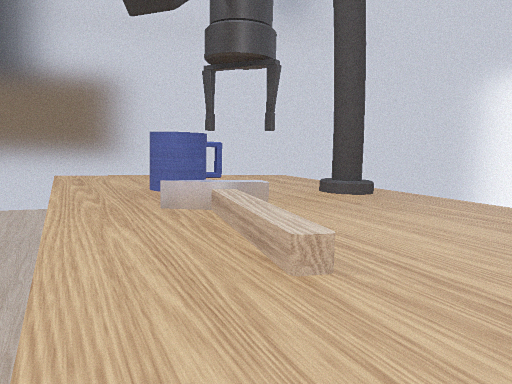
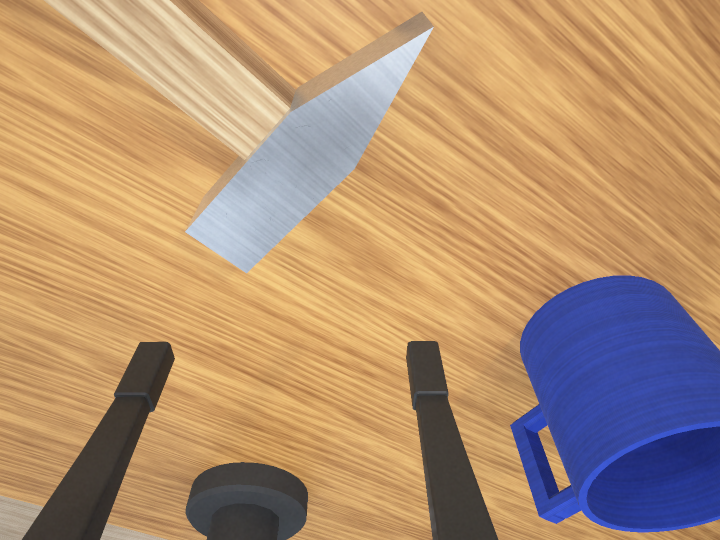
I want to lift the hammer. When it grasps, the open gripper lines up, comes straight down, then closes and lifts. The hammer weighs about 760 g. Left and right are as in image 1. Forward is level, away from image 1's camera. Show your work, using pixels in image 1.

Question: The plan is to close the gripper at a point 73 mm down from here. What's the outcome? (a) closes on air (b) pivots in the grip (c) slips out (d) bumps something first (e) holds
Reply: Open fingertips: [212, 189] and [263, 194]
Their height above the table: 15 mm
Way in: a finger hits the hammer at [263, 181].
Answer: d
